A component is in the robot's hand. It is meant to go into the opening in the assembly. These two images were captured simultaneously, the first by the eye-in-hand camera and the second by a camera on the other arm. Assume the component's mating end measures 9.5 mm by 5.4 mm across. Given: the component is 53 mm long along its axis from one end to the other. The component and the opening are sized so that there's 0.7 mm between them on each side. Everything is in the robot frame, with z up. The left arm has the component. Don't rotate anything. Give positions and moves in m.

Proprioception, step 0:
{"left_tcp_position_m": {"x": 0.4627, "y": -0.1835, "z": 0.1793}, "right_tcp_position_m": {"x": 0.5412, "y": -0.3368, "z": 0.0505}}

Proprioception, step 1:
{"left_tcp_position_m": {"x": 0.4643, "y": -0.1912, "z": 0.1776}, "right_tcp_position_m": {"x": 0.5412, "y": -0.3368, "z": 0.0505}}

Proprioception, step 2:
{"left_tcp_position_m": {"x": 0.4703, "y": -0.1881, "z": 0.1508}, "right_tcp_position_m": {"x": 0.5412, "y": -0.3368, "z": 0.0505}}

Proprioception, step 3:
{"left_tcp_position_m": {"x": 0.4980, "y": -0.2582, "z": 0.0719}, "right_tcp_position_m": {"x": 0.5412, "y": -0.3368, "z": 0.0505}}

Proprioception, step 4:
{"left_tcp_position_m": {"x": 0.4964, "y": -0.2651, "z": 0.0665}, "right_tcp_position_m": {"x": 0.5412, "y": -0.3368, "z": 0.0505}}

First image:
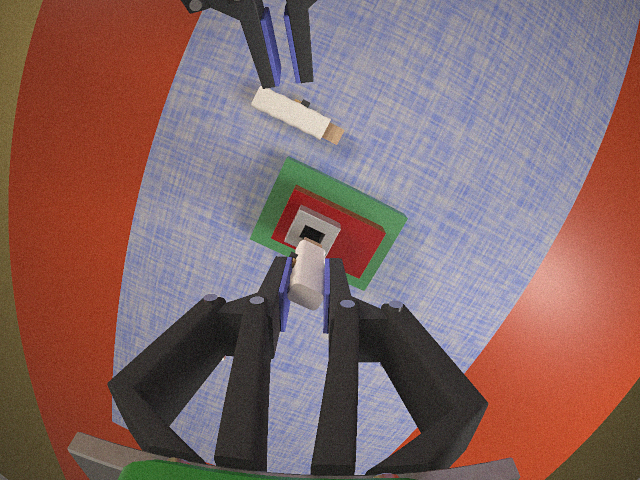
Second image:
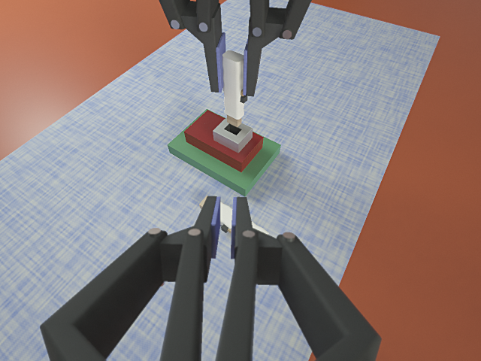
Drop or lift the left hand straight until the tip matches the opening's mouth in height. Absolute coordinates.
{"x": 0.4964, "y": -0.2651, "z": 0.0640}
